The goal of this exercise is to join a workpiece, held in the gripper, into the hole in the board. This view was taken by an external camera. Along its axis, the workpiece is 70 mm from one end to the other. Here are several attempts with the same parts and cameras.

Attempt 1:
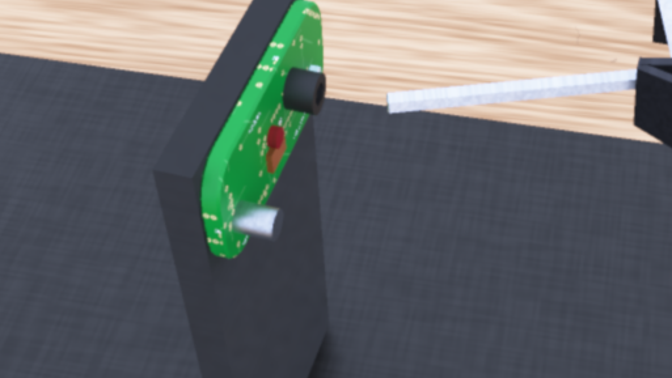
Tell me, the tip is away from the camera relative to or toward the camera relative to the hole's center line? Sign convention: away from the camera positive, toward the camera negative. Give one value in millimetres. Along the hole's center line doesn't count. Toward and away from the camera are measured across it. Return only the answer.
-0.8

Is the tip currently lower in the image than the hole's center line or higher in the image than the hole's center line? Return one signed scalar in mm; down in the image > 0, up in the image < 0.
-1.0

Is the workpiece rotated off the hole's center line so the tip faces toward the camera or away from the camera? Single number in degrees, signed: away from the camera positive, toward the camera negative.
-14

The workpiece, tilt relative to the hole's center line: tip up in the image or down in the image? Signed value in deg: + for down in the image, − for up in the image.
17
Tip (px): (387, 103)
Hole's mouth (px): (319, 94)
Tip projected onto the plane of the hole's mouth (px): (319, 89)
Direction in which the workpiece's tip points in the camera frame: [-0.99, 0.10, -0.05]
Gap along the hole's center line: 15.7 mm

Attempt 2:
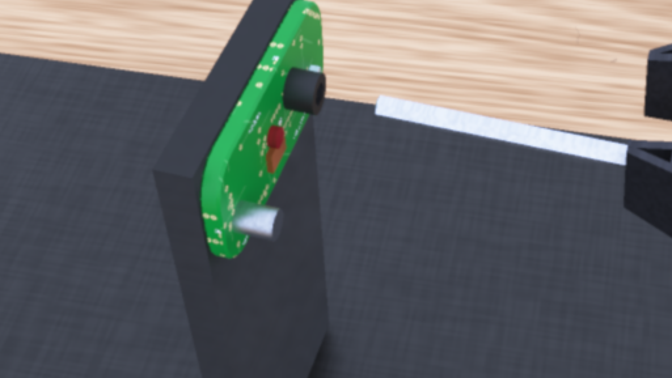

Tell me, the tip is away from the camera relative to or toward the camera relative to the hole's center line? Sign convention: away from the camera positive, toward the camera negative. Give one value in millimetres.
0.0

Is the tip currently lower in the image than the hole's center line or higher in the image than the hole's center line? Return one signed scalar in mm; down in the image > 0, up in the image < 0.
0.0

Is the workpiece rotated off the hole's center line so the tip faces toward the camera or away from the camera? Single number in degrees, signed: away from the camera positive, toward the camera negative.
0

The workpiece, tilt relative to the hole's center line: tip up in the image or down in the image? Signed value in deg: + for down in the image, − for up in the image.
0
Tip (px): (377, 106)
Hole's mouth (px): (319, 94)
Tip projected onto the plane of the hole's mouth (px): (319, 94)
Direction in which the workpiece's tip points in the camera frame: [-0.96, -0.22, 0.15]
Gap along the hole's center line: 13.5 mm

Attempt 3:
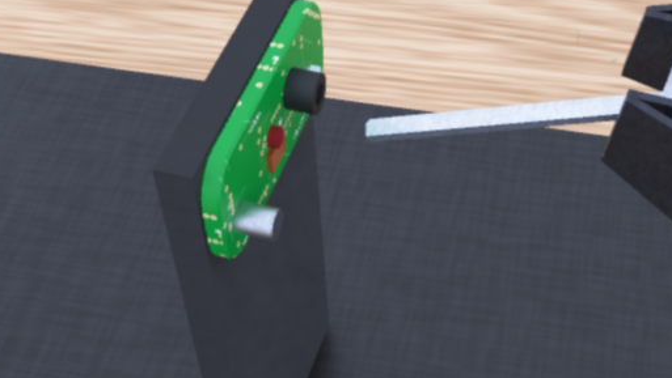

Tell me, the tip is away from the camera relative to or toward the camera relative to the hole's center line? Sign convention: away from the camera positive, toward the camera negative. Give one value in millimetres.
0.7

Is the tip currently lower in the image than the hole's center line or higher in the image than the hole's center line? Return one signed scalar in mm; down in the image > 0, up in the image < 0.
5.7

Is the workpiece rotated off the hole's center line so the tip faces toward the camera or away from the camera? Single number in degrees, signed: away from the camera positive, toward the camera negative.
15

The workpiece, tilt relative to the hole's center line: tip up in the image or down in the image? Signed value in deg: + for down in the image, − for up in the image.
15
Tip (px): (369, 130)
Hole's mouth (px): (319, 94)
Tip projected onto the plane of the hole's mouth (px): (315, 119)
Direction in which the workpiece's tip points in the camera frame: [-0.91, 0.03, 0.42]
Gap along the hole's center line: 12.6 mm

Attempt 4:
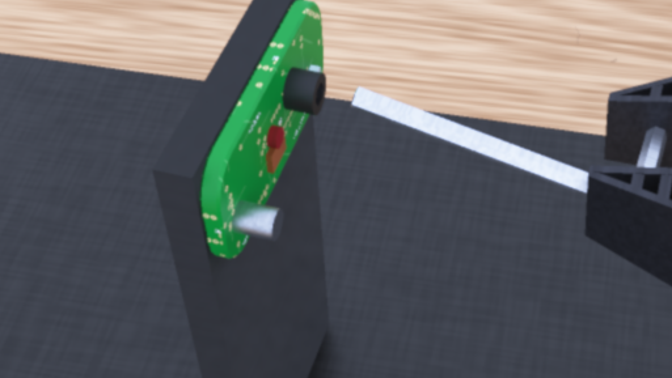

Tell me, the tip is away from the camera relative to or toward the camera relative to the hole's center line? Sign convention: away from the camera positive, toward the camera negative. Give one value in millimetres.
0.9

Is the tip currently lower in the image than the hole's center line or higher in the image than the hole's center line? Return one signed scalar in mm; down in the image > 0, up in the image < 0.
-1.0

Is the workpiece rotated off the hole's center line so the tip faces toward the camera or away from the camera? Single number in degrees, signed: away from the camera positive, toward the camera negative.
-5

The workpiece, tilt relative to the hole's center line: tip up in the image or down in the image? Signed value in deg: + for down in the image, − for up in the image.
-9
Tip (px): (354, 96)
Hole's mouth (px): (319, 94)
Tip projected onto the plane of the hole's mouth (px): (321, 90)
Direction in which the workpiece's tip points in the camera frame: [-0.93, -0.36, 0.04]
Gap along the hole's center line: 7.8 mm

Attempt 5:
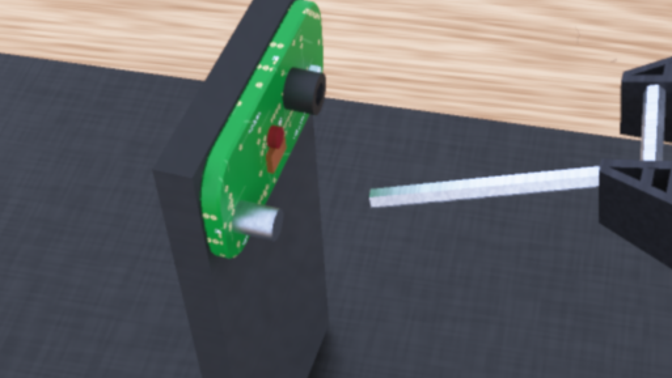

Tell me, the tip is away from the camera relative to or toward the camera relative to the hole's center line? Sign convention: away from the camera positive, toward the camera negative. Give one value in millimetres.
21.3

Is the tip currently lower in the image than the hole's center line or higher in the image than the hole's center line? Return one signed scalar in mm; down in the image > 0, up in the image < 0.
21.2

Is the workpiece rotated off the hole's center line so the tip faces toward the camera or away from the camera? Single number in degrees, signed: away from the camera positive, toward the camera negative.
12

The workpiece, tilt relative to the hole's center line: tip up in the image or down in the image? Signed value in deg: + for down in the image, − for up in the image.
17
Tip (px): (372, 198)
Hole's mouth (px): (319, 94)
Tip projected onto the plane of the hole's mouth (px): (325, 188)
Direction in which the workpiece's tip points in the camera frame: [-0.93, 0.06, 0.36]
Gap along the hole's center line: 12.0 mm

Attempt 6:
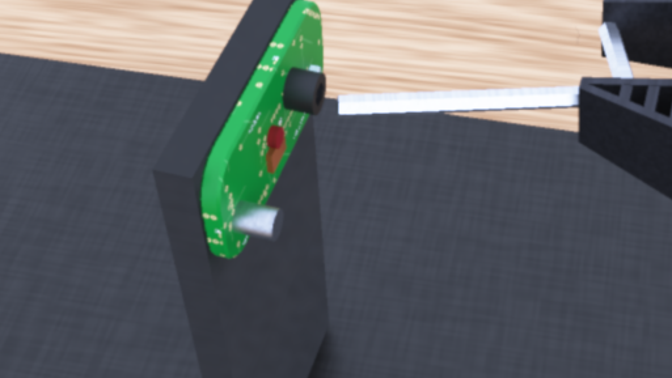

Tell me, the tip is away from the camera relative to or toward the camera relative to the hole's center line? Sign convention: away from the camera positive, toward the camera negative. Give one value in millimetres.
2.0

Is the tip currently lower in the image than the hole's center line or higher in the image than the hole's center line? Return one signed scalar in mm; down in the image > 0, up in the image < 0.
1.8

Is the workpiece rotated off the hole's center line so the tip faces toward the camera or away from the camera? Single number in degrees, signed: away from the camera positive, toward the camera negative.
-17

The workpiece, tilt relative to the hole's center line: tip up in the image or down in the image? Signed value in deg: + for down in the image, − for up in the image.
14
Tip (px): (337, 106)
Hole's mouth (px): (319, 94)
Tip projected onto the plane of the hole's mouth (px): (320, 102)
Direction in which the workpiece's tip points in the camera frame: [-0.99, 0.05, -0.10]
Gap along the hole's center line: 4.1 mm

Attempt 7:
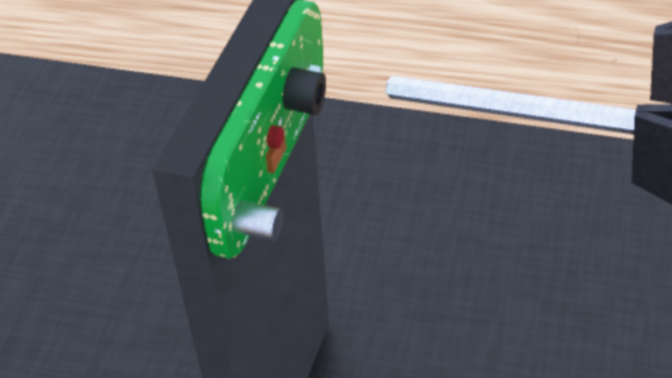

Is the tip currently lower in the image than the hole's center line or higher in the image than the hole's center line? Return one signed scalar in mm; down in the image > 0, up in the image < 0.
-4.6

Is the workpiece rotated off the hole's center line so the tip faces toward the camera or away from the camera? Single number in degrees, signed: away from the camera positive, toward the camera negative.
14

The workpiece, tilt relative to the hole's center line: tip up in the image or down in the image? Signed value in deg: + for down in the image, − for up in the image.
3
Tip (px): (389, 87)
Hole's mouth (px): (319, 94)
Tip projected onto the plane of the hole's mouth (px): (323, 73)
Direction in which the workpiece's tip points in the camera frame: [-0.90, -0.19, 0.39]
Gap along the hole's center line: 15.5 mm

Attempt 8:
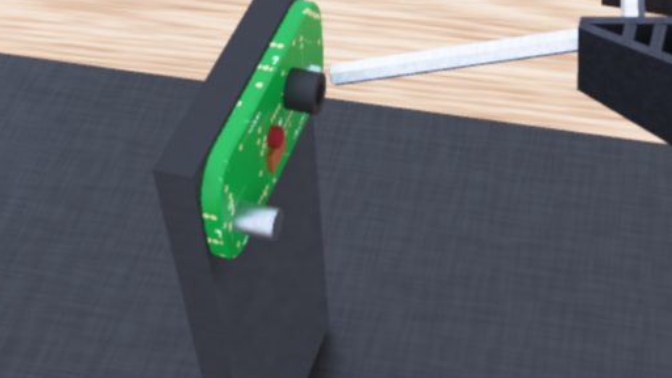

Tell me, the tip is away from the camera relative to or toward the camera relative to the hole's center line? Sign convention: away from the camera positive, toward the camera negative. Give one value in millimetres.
2.6

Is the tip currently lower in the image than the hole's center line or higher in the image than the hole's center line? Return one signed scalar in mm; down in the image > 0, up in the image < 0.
-4.7

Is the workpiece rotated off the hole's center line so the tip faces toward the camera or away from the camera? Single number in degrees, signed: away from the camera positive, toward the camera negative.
6

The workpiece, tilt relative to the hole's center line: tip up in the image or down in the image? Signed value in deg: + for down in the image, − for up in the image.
18
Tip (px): (332, 75)
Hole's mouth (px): (319, 94)
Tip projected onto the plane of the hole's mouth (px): (326, 74)
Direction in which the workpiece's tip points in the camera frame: [-0.95, 0.08, 0.29]
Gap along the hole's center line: 1.4 mm
